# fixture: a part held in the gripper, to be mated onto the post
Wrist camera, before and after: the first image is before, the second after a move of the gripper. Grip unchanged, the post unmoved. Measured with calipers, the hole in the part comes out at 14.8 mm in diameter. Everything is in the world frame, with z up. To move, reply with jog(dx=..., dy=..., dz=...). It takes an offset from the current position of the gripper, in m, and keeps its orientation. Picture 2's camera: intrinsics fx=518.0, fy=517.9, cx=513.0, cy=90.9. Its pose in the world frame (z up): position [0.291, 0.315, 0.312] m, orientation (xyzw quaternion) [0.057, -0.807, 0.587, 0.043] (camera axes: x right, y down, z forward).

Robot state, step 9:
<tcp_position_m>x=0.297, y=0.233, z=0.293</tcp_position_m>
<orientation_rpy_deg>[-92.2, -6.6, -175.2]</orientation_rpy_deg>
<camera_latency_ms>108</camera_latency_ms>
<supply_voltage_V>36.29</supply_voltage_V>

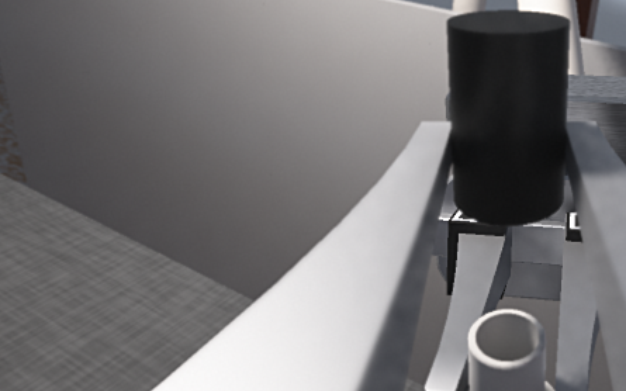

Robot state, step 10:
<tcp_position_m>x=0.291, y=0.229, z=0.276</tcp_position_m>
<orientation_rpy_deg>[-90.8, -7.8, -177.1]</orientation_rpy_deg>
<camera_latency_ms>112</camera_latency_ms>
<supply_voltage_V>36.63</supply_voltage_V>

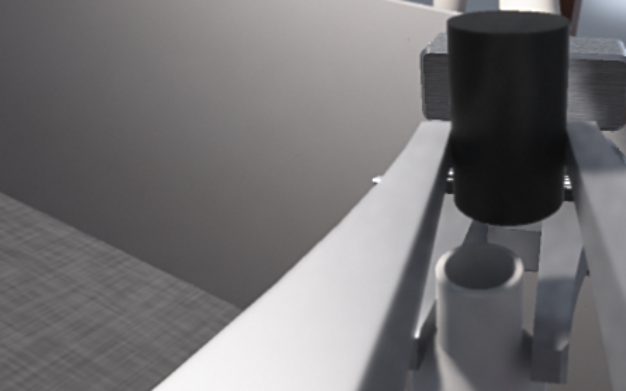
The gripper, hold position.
jog(dx=0.000, dy=0.000, dz=0.000)
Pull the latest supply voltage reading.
36.63 V
